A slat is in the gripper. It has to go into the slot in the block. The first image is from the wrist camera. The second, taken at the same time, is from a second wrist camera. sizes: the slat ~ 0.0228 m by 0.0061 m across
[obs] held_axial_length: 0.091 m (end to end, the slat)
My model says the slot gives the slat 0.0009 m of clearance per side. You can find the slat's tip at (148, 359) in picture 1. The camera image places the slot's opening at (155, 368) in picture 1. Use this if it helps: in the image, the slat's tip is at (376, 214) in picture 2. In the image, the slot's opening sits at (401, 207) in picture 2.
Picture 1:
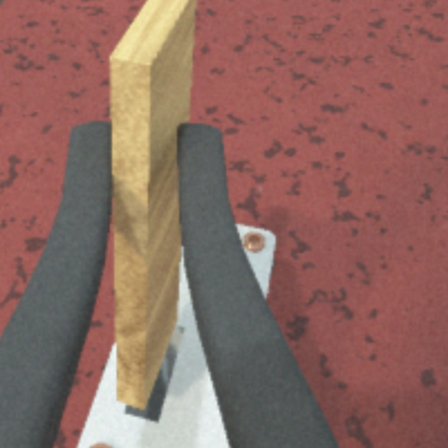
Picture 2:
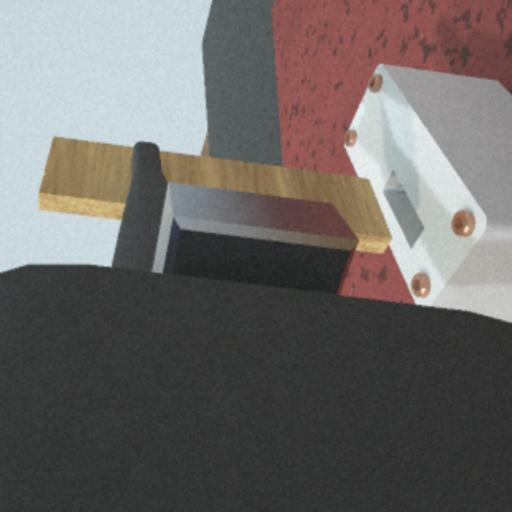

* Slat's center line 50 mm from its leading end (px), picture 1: (152, 203)
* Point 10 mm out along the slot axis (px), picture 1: (156, 342)
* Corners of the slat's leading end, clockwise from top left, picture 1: (152, 313), (177, 321), (144, 410), (117, 401)
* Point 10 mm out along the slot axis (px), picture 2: (367, 203)
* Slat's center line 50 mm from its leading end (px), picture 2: (196, 191)
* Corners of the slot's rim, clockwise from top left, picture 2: (393, 169), (424, 228), (411, 249), (382, 190)
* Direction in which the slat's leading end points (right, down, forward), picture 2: [0.99, 0.13, 0.05]
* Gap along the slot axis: 8.1 mm
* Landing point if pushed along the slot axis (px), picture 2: (404, 218)
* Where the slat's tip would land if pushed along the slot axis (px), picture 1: (148, 380)
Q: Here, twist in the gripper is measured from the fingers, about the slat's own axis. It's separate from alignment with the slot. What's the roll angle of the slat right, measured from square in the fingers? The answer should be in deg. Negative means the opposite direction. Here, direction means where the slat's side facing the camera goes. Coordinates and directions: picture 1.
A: -19
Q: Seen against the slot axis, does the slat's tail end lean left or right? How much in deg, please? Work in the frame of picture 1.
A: 0 degrees
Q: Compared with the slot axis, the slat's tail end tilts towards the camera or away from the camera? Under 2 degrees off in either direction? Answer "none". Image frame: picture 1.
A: none
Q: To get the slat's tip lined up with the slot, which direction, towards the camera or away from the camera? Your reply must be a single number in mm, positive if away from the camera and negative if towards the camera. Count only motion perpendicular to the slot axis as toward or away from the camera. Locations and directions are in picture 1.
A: 3.0
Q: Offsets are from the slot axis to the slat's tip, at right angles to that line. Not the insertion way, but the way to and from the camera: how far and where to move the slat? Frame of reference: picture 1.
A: 3.0 mm farther from the camera
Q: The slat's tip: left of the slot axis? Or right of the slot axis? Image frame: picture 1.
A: Left
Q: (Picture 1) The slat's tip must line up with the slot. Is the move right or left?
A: Right
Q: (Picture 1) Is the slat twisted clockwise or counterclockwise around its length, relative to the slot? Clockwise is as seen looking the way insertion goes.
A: Clockwise
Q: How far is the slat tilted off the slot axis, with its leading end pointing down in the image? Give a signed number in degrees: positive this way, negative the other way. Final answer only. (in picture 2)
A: 0
